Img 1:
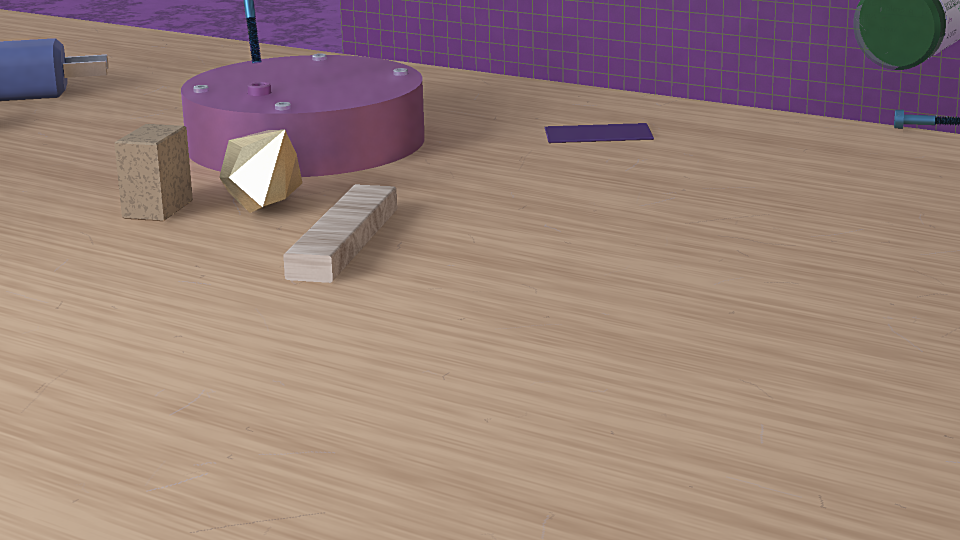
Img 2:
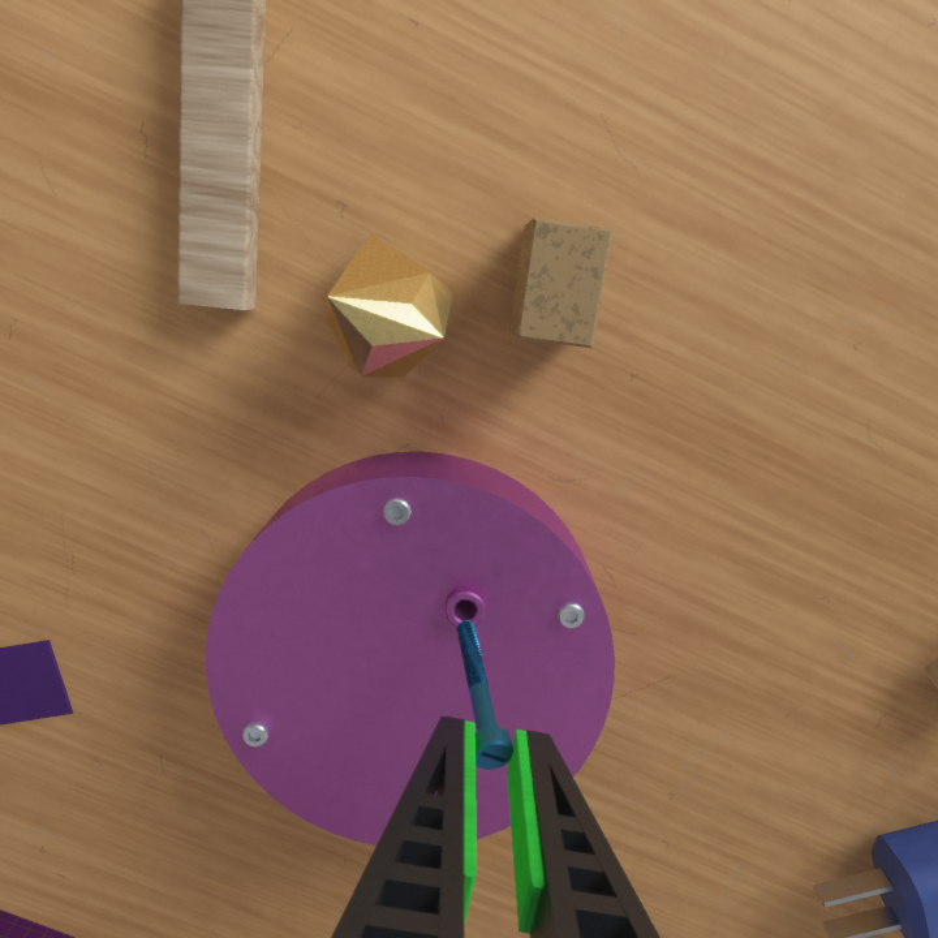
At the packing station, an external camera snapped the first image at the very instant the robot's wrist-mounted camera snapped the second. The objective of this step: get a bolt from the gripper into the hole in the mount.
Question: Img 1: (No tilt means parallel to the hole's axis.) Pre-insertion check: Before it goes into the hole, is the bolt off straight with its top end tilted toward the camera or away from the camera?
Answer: Its top end is tilted 20° away from the camera.

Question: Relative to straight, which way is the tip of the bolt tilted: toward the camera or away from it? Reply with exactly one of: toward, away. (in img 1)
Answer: toward

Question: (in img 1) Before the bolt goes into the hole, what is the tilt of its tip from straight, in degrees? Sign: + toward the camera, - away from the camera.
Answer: +20°

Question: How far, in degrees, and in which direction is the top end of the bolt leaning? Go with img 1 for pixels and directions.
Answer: 4° to the left

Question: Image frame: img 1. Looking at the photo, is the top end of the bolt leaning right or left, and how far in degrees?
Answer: Left, 4°
